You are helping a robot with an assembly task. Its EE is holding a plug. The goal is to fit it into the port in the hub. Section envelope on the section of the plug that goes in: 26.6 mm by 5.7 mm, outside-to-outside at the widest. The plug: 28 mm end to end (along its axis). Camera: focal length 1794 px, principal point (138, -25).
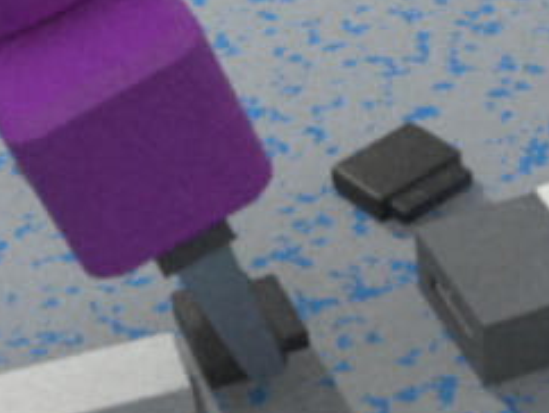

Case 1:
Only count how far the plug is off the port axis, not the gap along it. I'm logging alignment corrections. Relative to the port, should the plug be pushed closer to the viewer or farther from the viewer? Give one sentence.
It should be pushed closer to the viewer.

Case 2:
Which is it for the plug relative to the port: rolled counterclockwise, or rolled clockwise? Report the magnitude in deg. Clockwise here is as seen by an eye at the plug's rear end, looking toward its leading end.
3° counterclockwise

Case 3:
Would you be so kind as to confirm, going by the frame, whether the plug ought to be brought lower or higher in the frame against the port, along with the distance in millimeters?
Lower, 12.4 mm
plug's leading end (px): (292, 309)
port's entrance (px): (451, 311)
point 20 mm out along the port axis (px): (379, 333)
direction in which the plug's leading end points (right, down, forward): [0.95, -0.25, 0.18]
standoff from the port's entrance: 38.2 mm
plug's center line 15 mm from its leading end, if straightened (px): (237, 325)
